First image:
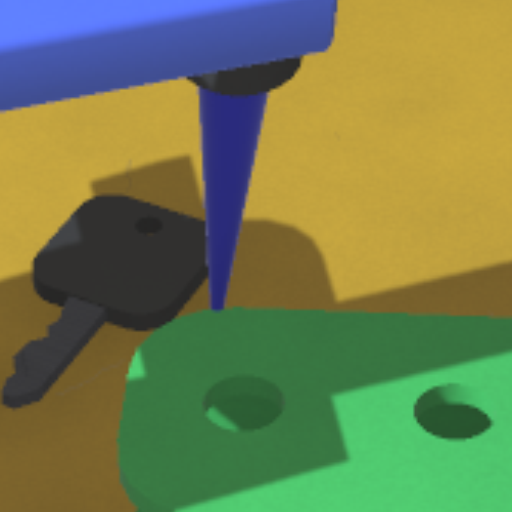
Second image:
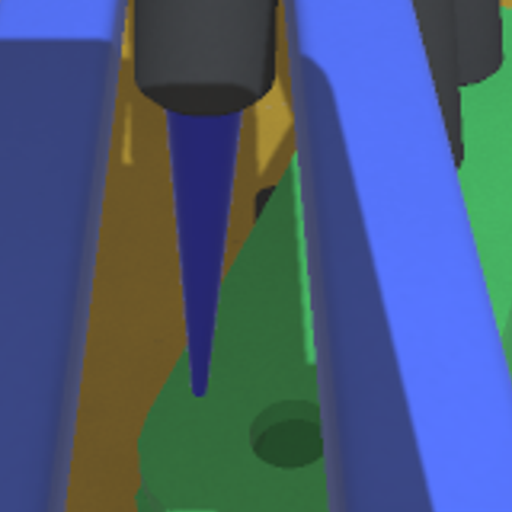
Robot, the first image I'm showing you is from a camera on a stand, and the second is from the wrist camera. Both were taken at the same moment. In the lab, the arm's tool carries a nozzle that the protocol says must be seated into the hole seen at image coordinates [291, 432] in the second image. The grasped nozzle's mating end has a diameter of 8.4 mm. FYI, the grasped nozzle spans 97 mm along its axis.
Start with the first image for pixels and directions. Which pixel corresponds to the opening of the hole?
x=243, y=402
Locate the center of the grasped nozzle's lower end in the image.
x=217, y=305
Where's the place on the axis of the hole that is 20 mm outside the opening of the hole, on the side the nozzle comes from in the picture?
x=239, y=272
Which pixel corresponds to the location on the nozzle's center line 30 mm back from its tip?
x=231, y=119
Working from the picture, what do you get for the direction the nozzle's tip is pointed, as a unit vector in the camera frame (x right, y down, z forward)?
[-0.05, 0.61, 0.79]
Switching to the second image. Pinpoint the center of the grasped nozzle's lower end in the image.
x=199, y=391
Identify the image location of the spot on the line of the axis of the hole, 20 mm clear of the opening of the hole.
x=273, y=292
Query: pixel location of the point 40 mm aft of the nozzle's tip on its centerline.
x=204, y=75
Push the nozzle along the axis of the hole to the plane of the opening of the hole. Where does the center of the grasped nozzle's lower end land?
x=207, y=440
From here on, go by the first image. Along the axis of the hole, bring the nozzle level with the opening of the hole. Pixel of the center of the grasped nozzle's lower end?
x=218, y=351
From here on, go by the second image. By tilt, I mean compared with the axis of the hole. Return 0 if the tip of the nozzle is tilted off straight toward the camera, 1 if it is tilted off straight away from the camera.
0
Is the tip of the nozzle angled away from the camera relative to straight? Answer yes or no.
no
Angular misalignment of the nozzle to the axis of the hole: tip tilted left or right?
left
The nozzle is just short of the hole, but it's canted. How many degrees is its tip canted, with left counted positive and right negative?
+8°
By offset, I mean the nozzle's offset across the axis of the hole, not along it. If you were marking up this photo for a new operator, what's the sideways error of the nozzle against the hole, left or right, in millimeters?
Left, 9 mm
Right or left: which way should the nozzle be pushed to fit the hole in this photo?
It should be pushed to the right.
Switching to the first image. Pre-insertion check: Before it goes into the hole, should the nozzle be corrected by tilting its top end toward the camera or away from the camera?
Its top end should be tilted 7° away from the camera.
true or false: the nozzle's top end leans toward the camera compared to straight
true
